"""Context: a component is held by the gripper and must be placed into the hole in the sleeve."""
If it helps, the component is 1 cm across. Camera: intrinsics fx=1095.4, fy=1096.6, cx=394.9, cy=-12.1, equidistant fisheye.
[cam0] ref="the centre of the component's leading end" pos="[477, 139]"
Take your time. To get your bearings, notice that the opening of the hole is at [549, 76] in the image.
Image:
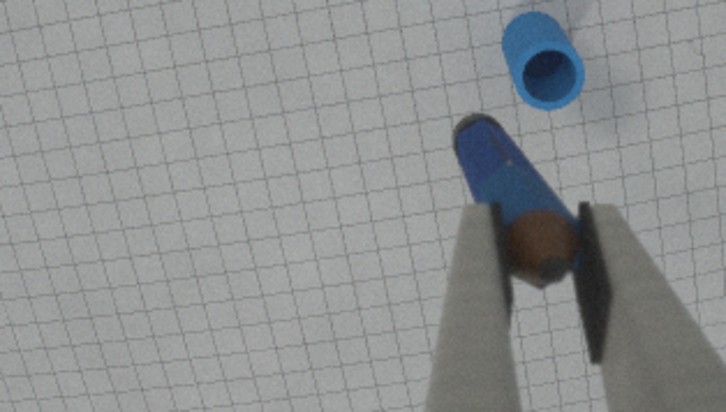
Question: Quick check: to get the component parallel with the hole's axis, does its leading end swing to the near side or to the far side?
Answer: near side
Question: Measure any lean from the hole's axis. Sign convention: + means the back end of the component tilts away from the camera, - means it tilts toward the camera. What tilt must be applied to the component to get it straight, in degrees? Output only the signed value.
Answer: +10
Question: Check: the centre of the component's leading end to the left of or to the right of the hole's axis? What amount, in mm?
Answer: left, 18 mm
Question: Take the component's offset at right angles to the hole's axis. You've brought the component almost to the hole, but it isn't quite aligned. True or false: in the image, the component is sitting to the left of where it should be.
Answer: True
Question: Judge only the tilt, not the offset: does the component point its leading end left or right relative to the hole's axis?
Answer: left
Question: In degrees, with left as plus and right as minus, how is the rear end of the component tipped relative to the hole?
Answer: -4°
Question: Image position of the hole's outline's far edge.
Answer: [557, 100]
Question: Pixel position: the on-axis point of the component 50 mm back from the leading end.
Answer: [505, 187]
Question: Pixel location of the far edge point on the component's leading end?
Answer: [485, 158]
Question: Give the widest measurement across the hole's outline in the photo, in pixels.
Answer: 54 px
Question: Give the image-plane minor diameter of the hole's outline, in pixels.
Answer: 52 px
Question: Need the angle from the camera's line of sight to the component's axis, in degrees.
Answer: 9°
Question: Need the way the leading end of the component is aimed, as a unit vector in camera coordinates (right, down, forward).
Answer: [-0.01, 0.00, 1.00]
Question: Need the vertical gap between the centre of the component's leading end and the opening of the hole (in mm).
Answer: 42 mm
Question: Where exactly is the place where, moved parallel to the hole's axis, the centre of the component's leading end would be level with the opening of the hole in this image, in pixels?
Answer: [465, 79]
